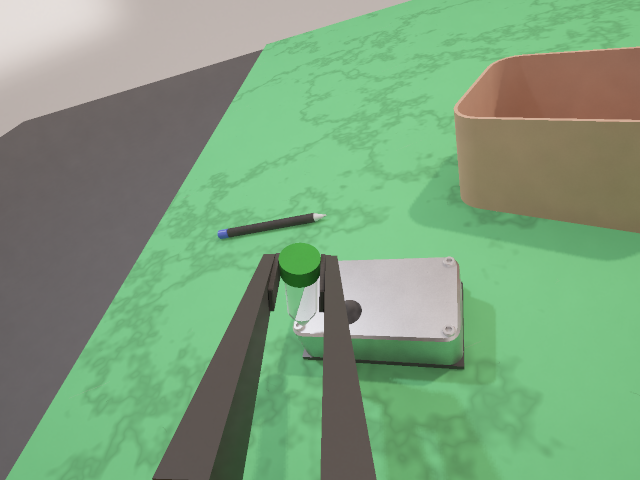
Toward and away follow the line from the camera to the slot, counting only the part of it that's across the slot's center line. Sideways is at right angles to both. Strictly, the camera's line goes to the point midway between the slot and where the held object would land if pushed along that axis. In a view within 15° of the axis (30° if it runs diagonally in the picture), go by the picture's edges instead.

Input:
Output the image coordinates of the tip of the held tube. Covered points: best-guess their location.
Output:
(303, 322)

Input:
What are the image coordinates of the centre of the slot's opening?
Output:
(347, 312)

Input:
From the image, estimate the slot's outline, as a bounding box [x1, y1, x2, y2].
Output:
[332, 299, 361, 325]

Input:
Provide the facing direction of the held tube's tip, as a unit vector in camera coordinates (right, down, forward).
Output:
[0.00, 0.69, 0.72]

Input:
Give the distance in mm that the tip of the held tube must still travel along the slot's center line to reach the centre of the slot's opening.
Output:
8.5 mm

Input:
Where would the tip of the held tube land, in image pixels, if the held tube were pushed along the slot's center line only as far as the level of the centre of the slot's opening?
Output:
(307, 330)

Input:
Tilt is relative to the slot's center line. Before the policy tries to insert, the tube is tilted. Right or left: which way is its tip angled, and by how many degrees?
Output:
Left, 15 degrees

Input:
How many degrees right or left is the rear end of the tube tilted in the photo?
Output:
15° right.

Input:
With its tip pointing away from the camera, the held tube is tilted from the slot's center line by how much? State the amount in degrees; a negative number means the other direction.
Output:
+9

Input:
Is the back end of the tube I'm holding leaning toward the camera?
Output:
Yes.
